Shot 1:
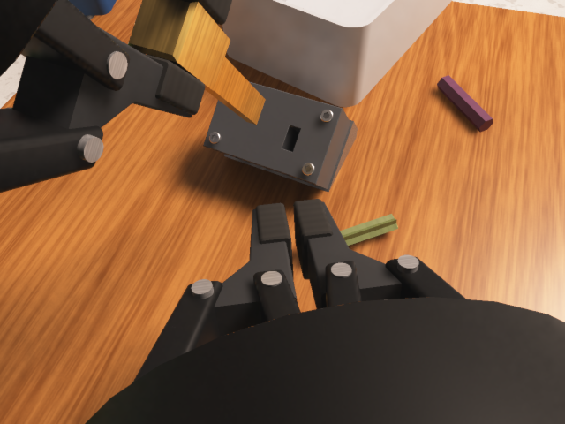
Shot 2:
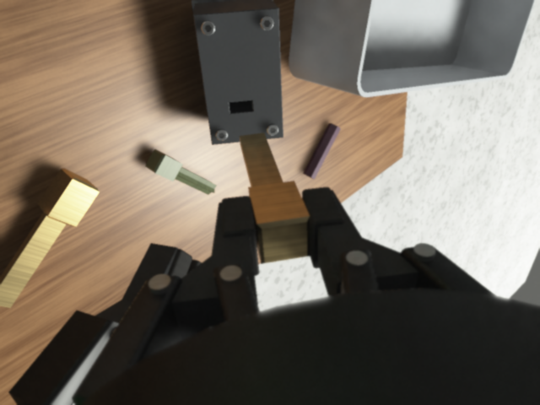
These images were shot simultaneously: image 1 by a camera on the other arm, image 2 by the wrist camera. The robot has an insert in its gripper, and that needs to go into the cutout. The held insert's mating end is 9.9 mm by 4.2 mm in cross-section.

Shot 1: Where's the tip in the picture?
[256, 110]
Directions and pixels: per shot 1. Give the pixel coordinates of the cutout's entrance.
[290, 138]
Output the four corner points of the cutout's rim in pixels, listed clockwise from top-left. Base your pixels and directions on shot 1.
[289, 125], [300, 128], [292, 151], [281, 148]
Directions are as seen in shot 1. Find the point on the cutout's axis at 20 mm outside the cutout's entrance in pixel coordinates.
[278, 129]
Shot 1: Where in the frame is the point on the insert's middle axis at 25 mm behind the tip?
[230, 87]
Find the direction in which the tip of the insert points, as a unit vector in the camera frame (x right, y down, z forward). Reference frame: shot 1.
[0.26, 0.06, 0.96]
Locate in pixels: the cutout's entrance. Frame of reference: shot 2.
[241, 107]
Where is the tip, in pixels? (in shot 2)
[252, 139]
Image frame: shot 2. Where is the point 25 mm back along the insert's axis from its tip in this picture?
[261, 169]
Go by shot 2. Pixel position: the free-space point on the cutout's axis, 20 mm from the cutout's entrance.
[244, 123]
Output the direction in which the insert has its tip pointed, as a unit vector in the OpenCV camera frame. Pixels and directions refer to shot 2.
[-0.17, -0.54, 0.82]
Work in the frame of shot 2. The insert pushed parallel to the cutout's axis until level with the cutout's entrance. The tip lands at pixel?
[244, 101]
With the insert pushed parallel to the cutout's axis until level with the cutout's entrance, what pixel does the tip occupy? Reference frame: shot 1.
[286, 133]
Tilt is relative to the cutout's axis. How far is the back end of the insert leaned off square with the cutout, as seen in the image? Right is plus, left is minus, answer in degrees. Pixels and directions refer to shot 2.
2°
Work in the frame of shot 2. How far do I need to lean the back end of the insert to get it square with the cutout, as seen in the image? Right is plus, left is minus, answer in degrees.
-2°
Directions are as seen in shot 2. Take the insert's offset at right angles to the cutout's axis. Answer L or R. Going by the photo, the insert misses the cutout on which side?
R
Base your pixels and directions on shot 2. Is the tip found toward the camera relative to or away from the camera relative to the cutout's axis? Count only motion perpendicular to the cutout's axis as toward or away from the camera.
toward
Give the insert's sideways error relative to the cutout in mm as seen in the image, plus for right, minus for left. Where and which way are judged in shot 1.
-2 mm
